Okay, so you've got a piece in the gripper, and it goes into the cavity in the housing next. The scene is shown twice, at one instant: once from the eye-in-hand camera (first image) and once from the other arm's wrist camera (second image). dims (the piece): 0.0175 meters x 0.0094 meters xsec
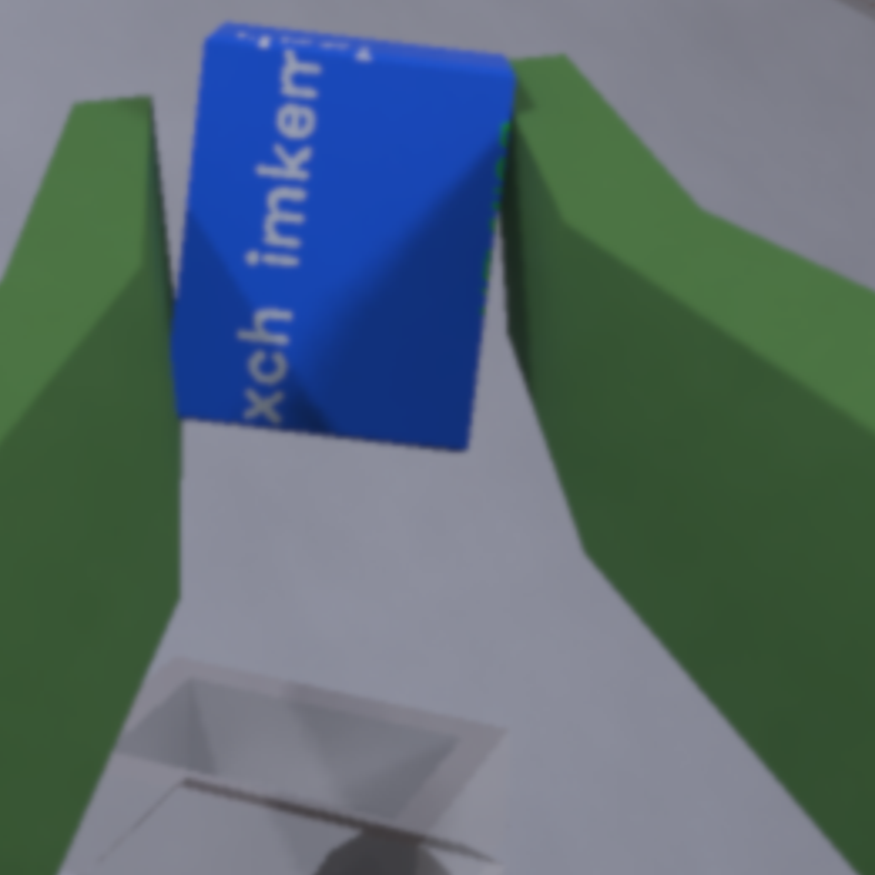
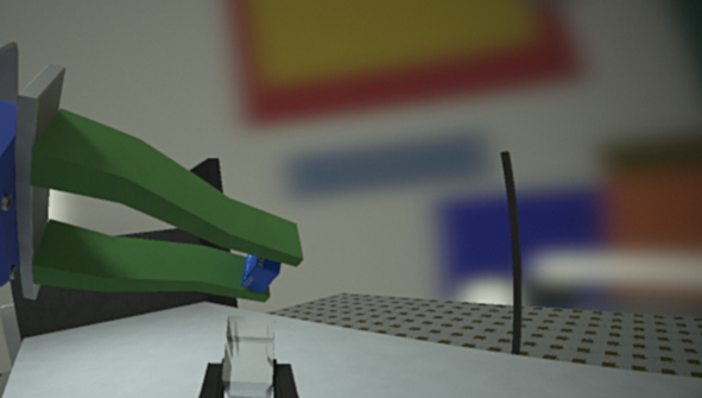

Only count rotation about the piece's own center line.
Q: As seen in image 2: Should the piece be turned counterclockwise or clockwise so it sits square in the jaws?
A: Clockwise
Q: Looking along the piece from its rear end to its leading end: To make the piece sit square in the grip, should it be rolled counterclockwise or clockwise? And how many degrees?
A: Counterclockwise, 5°
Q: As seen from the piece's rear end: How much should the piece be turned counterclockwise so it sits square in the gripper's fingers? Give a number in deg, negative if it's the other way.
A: 5
